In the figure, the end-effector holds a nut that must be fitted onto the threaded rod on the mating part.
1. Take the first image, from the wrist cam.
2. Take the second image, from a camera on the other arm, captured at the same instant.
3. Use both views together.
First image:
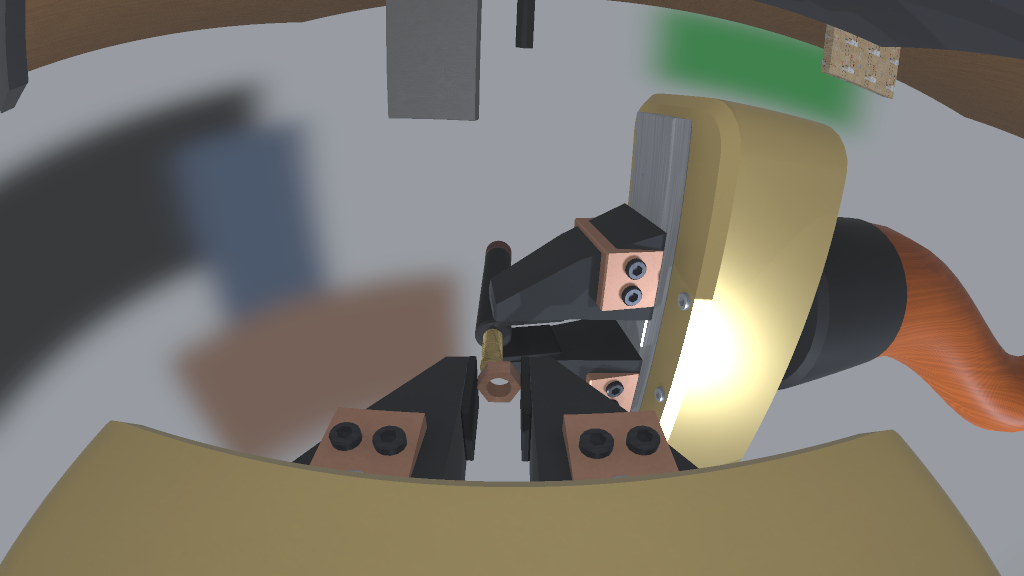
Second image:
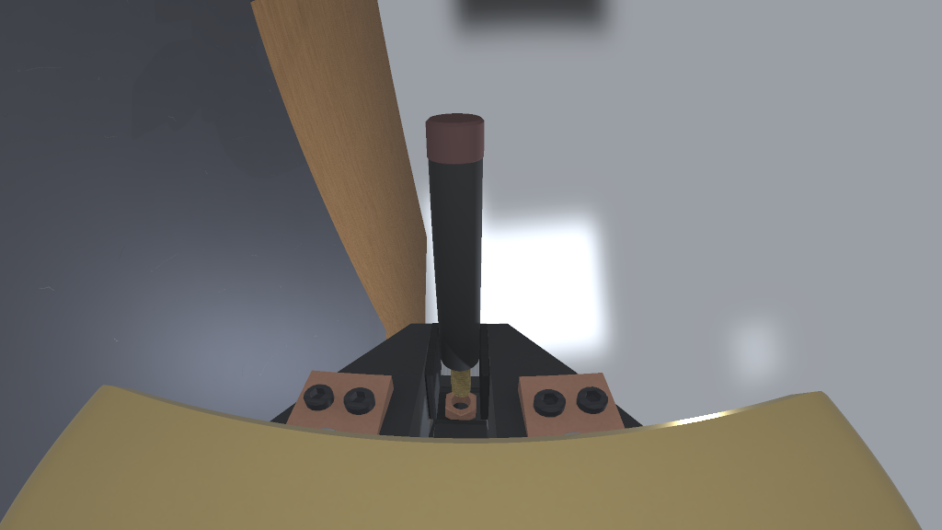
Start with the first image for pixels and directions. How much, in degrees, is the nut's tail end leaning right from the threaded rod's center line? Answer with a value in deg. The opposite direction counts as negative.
0

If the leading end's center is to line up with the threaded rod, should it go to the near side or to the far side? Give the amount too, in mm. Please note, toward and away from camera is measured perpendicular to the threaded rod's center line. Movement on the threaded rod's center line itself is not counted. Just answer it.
Far side, 0.2 mm

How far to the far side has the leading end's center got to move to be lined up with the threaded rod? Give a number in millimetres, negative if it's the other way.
0.2

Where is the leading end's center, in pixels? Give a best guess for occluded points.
(499, 375)

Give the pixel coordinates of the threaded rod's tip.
(490, 369)

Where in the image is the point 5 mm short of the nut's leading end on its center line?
(498, 387)

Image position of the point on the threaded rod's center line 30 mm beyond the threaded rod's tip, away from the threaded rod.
(485, 458)

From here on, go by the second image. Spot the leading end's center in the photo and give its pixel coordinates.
(460, 401)

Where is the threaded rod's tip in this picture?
(461, 390)

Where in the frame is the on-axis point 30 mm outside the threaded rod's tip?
(462, 437)

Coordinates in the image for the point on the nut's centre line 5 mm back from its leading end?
(460, 409)

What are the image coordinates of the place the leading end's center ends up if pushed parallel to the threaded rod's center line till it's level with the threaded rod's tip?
(460, 396)

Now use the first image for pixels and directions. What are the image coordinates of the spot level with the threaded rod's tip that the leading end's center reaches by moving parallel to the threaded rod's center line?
(499, 369)
